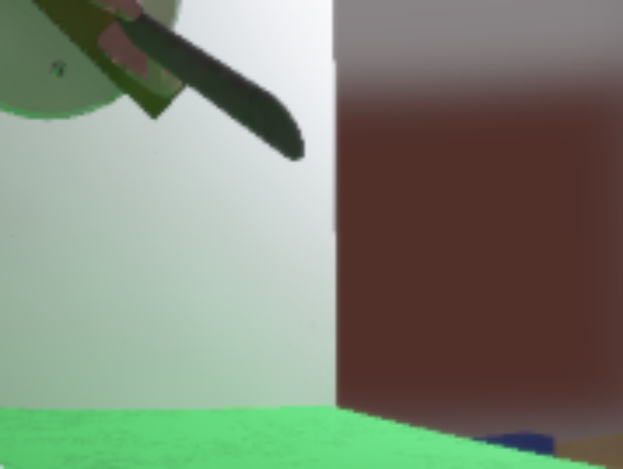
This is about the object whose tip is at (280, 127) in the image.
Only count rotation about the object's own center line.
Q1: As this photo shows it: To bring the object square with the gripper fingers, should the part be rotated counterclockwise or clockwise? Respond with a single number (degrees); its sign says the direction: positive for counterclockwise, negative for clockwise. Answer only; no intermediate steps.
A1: +7
